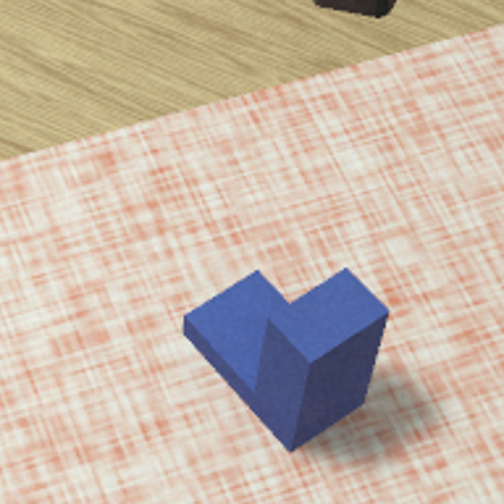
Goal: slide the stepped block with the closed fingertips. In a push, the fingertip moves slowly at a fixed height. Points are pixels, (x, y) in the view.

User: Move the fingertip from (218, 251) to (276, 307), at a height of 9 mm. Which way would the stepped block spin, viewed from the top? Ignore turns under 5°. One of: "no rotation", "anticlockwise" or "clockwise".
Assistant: clockwise
